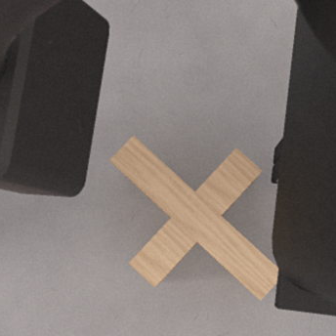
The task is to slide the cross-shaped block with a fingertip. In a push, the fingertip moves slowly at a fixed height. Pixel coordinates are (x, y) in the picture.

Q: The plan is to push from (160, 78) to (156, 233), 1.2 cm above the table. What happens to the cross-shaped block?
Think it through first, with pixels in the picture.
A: In the picture, it goes mostly down.
The center of mass is at (196, 219).
The push's line passes left of the center of mass.
Pushing down, left of the center of mass, turns it counterclockwise.
Answer: It slides, and turns counterclockwise by about 50° (seen from above).
